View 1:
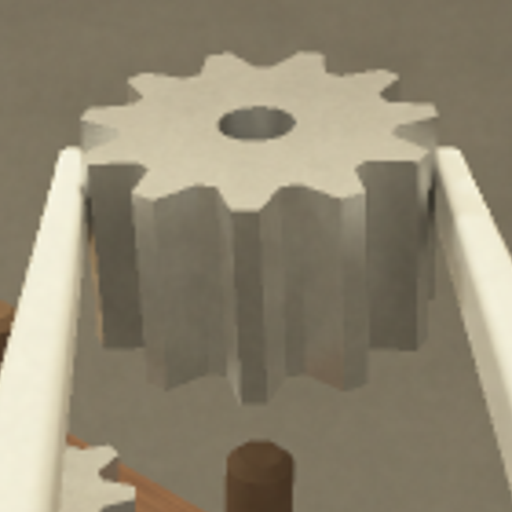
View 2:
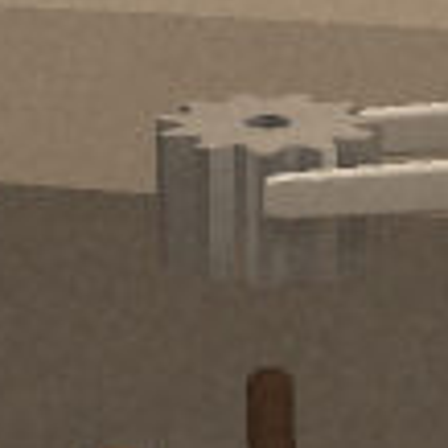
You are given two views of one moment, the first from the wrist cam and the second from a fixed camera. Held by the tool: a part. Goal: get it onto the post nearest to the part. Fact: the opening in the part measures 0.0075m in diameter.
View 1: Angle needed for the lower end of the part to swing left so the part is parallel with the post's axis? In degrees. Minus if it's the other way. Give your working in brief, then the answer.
Lower end at (263, 304)
20 mm back along its center line: (256, 126)
If it were straight, that would be at (269, 125)
The difference has a component of 12.6 px left
At about 10.5 px/mm, that's 12.6 / 10.5 = 1.2 mm
Its tail end leans asin(1.2 / 20) = 3° that way, so its lower end points right
=> 3
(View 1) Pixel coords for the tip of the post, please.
(260, 453)
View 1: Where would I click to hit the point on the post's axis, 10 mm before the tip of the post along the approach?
(262, 374)
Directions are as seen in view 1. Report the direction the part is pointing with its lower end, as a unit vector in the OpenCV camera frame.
[0.06, 0.89, 0.46]
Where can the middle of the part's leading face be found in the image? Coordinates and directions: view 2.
(268, 252)
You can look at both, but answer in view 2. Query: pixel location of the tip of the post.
(269, 371)
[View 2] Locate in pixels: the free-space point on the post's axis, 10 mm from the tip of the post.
(268, 306)
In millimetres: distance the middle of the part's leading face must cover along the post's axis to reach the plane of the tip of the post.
18.5 mm
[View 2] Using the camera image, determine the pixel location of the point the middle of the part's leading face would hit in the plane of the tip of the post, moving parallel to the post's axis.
(270, 371)
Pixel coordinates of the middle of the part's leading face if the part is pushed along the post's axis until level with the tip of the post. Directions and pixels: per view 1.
(259, 453)
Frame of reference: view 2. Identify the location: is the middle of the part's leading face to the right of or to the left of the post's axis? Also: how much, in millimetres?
0.1 mm right
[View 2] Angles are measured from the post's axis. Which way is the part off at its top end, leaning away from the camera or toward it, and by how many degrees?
Toward the camera, 3°
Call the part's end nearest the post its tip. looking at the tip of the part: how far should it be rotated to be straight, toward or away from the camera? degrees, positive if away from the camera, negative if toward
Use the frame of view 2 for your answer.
-3°
